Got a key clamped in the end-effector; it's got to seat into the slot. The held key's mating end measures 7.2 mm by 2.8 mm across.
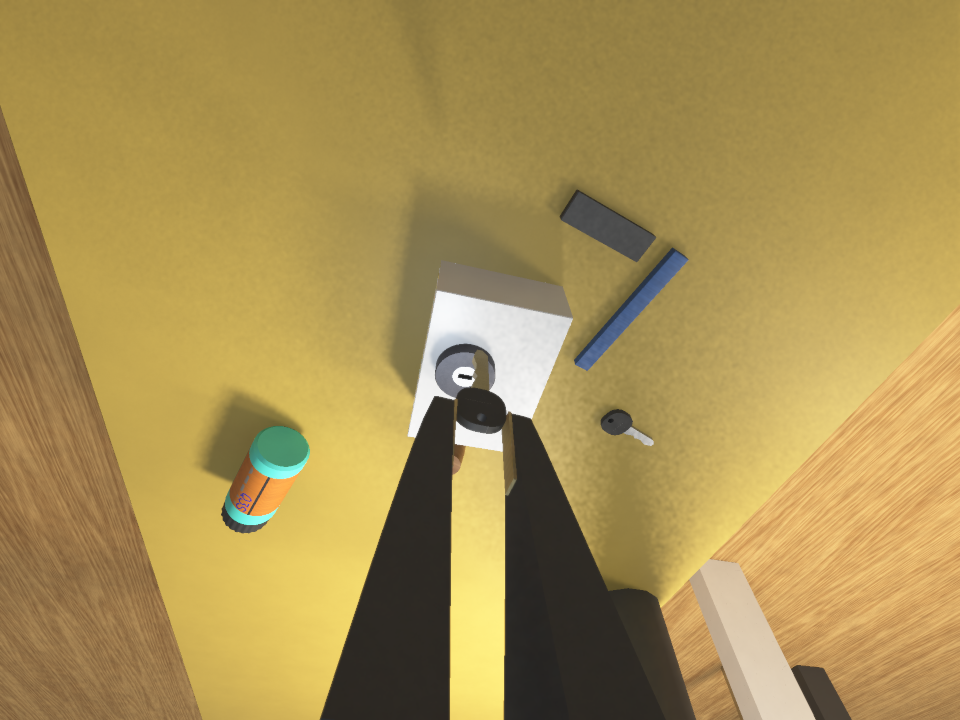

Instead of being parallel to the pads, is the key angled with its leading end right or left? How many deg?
Left, 2°
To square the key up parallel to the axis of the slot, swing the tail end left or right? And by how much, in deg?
Left, 1°
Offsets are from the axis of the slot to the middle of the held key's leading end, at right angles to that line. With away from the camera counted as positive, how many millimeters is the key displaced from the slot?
-32 mm
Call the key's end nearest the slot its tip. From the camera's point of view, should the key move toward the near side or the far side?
Toward the far side.
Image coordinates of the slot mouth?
(465, 376)
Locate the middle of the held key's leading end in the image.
(478, 352)
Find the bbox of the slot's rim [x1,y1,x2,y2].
[457, 373, 472, 380]
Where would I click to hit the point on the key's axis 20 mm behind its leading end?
(479, 382)
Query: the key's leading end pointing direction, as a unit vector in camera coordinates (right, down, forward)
[-0.01, -0.62, 0.79]
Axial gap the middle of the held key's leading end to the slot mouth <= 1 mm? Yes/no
No
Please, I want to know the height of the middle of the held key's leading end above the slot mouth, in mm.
24 mm
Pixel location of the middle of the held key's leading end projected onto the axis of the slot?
(464, 407)
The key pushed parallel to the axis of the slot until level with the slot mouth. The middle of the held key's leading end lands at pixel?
(478, 324)
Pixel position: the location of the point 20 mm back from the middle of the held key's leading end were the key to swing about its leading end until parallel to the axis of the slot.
(479, 381)
